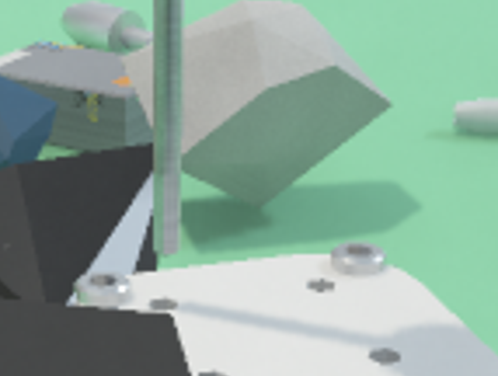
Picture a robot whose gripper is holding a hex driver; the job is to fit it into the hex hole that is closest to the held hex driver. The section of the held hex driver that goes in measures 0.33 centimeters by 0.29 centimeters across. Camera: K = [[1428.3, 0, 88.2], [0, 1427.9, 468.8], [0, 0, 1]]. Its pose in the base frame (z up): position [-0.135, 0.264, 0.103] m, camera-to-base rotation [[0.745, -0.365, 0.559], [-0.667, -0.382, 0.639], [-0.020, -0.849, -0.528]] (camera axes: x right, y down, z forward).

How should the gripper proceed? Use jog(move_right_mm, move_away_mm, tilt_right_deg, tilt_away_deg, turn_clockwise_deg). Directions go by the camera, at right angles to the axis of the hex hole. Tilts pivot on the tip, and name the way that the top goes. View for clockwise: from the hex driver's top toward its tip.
jog(-0.4, -0.4, 0, 0, 0)

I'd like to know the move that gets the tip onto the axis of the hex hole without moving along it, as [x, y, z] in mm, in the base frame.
[-0.5, 0.0, 0.0]

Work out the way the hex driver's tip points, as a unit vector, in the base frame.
[0.00, 0.00, -1.00]
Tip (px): (166, 251)
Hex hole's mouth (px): (162, 304)
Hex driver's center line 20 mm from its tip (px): (168, 86)
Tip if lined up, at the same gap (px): (163, 252)
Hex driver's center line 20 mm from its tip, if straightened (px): (168, 86)
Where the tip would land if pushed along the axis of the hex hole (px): (166, 303)
